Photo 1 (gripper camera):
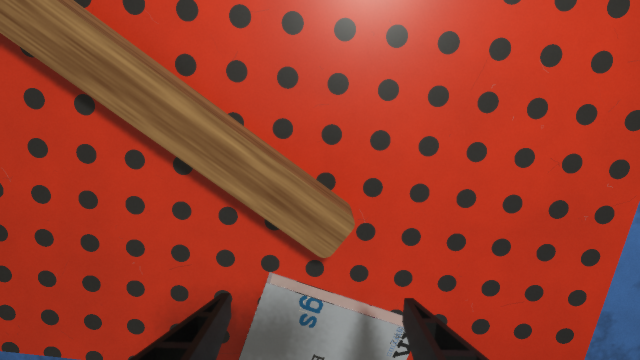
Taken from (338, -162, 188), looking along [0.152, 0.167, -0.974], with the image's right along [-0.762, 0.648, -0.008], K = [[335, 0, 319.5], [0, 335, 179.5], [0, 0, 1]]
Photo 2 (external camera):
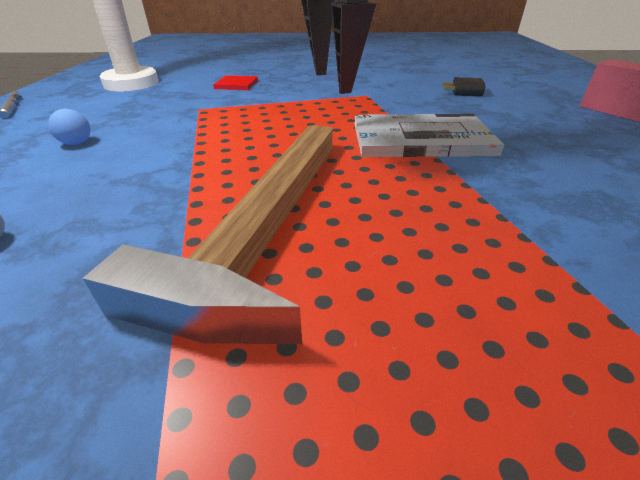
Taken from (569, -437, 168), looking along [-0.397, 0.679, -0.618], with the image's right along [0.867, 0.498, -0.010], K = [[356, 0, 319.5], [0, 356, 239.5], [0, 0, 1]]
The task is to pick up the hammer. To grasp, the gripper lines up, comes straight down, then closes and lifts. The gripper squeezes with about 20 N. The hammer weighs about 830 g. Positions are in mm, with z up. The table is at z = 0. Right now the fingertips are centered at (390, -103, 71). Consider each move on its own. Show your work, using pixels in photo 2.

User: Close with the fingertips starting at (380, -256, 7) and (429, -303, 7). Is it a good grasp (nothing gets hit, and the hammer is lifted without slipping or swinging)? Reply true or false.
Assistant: Open fingertips: (233, 206) and (242, 257)
Their height above the table: 7 mm
Way in: a finger hits the hammer at (247, 238).
Answer: false

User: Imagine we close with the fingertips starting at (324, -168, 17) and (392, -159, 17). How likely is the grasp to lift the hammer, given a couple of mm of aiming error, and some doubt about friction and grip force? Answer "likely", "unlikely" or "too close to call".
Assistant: Open fingertips: (246, 144) and (306, 154)
Their height above the table: 17 mm
Way in: a finger hits the hammer at (308, 146).
Answer: unlikely

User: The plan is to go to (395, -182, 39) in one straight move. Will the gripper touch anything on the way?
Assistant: Path of the gripper's tip: (332, 83) to (294, 142)
Height above the table: 71 mm to 39 mm
Nothing is in the way.
Answer: No.
